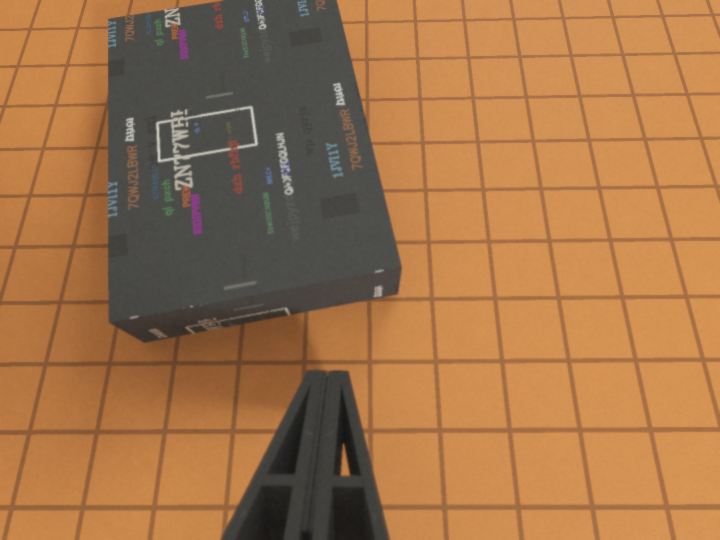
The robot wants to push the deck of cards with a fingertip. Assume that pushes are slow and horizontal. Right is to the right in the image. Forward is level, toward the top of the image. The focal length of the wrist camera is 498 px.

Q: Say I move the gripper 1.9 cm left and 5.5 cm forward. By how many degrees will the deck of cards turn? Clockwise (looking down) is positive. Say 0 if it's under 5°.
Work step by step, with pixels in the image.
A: The push goes from [329, 399] to [262, 192].
In the image, it goes mostly up.
The center of mass is at [245, 149].
The push's line passes through the center of mass.
Pushing up, through the center of mass, slides it with almost no turn.
Answer: 0
